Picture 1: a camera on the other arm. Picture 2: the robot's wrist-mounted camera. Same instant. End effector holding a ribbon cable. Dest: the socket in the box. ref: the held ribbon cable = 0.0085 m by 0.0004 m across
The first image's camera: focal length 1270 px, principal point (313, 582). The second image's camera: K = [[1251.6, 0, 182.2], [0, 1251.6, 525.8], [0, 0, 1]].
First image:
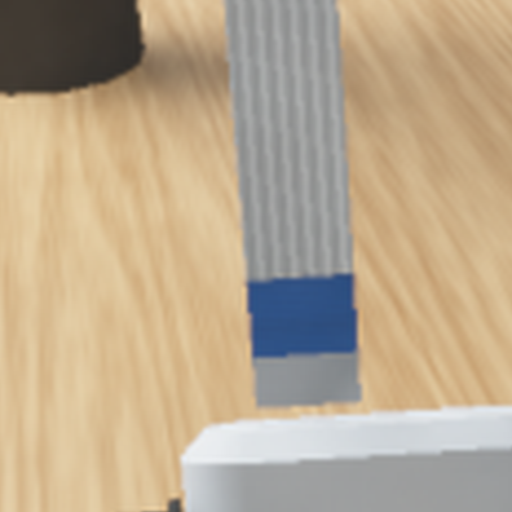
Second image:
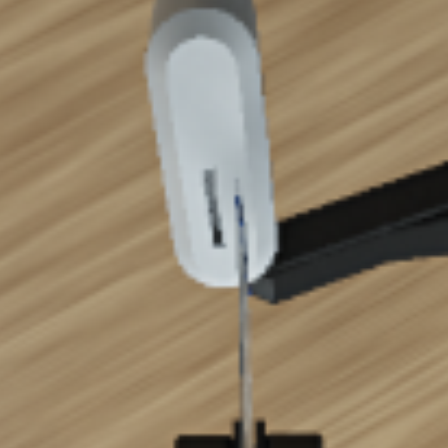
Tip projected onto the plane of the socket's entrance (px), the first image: (310, 426)

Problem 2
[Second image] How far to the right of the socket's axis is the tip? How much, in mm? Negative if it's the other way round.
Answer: 3

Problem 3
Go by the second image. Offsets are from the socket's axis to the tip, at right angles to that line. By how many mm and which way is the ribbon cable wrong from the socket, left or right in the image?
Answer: 3 mm right
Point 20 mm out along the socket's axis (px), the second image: (212, 302)
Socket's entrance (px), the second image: (213, 208)
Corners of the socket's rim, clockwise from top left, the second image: (204, 170), (212, 169), (222, 244), (214, 245)
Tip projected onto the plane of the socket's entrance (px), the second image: (241, 207)

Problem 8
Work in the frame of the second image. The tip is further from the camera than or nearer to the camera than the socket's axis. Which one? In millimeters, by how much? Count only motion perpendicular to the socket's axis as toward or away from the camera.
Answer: 0 mm
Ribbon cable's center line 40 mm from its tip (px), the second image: (247, 433)
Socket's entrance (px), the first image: (315, 421)
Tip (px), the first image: (308, 405)
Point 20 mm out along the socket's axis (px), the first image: (297, 167)
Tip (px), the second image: (241, 214)
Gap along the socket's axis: 2 mm
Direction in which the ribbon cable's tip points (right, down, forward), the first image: [0.07, 0.97, 0.24]
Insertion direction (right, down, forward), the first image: [0.07, 0.97, 0.24]
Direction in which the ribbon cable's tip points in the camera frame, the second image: [0.02, -0.65, 0.76]
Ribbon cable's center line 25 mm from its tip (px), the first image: (285, 72)

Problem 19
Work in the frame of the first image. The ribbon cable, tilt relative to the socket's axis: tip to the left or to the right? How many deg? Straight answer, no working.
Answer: 0 degrees

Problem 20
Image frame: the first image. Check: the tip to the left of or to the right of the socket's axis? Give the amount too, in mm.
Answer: 0 mm
